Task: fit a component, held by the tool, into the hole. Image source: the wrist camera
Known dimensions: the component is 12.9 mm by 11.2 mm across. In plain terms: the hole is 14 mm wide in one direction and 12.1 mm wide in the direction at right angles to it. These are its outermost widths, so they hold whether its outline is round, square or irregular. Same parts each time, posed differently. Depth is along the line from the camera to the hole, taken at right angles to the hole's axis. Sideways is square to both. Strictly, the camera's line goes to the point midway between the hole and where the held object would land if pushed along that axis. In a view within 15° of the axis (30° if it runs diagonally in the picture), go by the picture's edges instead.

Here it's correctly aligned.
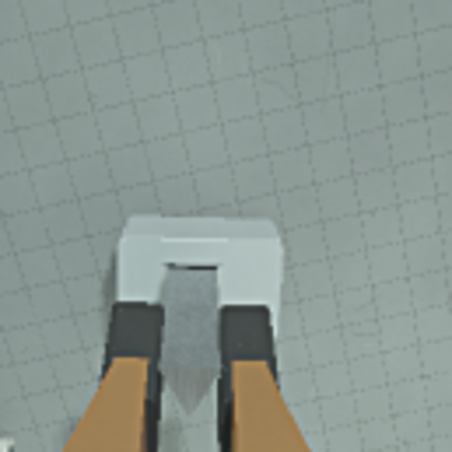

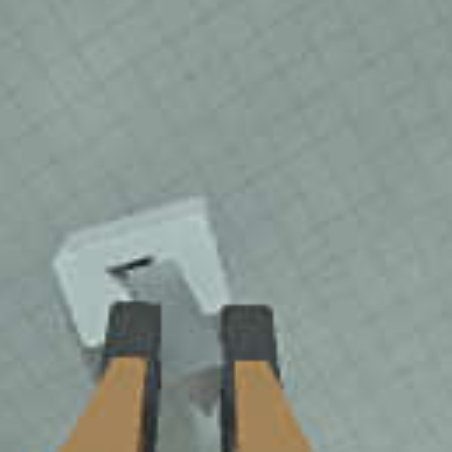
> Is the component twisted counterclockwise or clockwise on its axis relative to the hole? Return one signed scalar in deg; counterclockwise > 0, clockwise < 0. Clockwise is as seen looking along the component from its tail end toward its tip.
-5
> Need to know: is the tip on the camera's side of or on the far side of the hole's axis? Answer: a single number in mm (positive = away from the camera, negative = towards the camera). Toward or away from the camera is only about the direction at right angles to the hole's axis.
-3
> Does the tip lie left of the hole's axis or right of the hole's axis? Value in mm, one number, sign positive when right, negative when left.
+5
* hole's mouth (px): (133, 278)
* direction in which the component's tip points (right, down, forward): [-0.22, -0.41, 0.88]

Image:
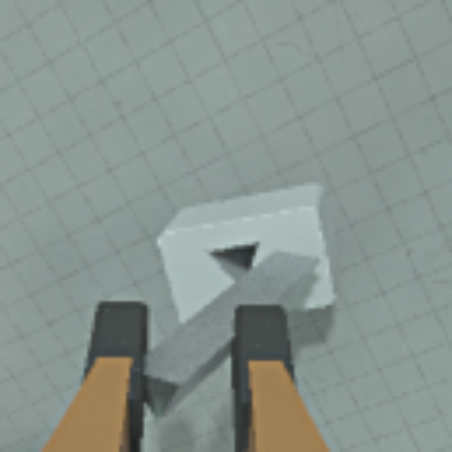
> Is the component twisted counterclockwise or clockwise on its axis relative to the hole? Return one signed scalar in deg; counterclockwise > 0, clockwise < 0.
-13
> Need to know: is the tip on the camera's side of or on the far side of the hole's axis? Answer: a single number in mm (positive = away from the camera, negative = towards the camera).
-7
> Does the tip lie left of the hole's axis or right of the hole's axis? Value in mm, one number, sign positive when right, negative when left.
+15
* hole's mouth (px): (236, 263)
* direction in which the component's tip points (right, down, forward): [0.51, -0.46, 0.73]

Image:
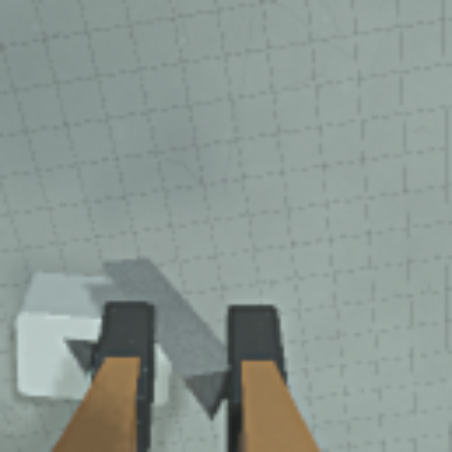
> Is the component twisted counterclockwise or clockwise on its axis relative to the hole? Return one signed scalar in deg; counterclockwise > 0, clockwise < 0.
+4
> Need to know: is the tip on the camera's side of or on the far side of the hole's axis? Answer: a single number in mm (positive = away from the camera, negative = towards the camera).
-29
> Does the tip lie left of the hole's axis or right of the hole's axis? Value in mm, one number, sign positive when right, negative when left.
+5
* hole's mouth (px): (87, 354)
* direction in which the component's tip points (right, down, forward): [-0.35, -0.43, 0.83]

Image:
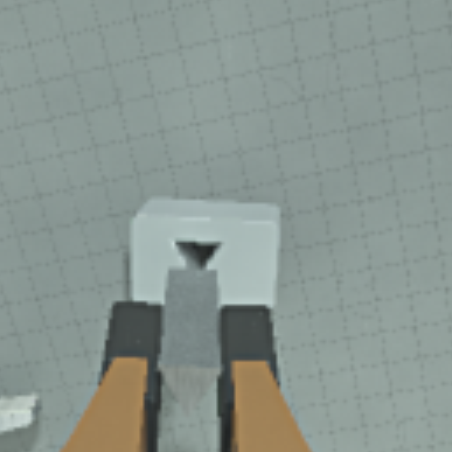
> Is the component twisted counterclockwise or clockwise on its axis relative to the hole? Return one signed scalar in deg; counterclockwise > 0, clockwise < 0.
-2
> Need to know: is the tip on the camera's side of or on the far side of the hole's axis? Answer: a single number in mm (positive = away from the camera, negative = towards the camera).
-2
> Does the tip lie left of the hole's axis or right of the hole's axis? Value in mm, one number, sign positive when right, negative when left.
+2
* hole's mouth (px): (196, 256)
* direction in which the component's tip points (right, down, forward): [-0.02, -0.39, 0.92]

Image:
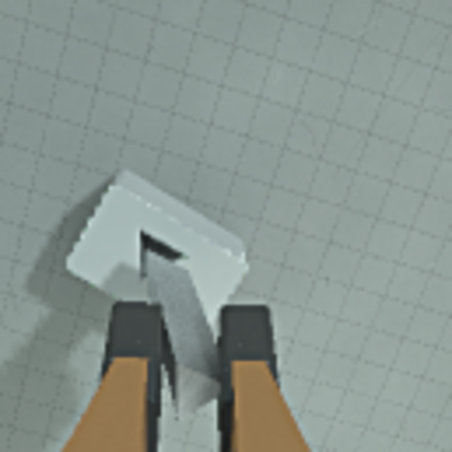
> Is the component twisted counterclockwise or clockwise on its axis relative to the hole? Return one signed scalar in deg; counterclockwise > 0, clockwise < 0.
+2
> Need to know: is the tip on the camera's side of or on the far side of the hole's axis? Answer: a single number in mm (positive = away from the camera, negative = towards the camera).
+1
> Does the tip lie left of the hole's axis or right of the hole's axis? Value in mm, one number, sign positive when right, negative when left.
+2
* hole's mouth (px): (154, 256)
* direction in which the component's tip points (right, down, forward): [-0.17, -0.45, 0.88]

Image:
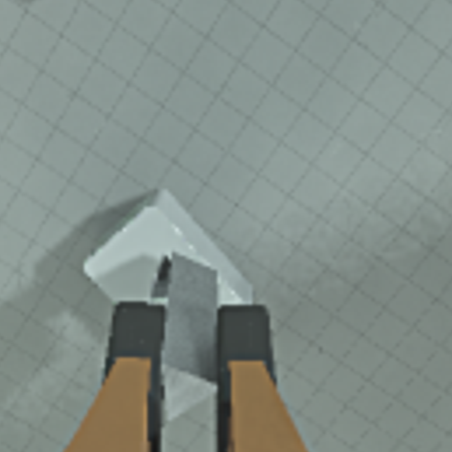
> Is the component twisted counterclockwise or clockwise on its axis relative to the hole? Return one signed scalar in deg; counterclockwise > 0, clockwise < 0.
+24
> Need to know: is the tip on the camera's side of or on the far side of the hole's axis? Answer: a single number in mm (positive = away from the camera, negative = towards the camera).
-7
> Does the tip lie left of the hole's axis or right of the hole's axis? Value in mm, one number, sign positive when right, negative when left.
+4
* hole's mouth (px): (169, 282)
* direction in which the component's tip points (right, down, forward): [-0.01, -0.44, 0.90]

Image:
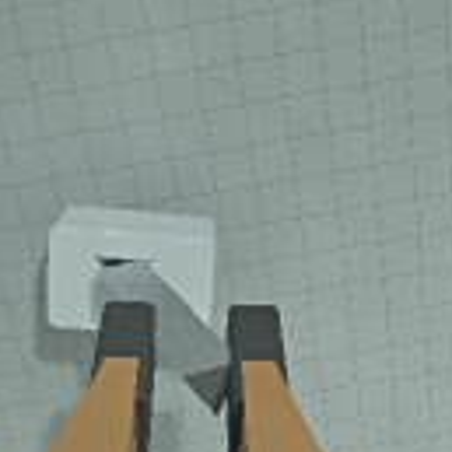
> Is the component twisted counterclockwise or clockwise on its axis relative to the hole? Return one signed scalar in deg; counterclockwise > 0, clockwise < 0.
+12
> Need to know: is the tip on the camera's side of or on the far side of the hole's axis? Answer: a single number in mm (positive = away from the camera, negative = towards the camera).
0
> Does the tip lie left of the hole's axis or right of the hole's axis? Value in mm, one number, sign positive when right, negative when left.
0
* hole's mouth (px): (123, 275)
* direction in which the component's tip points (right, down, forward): [-0.37, -0.40, 0.84]
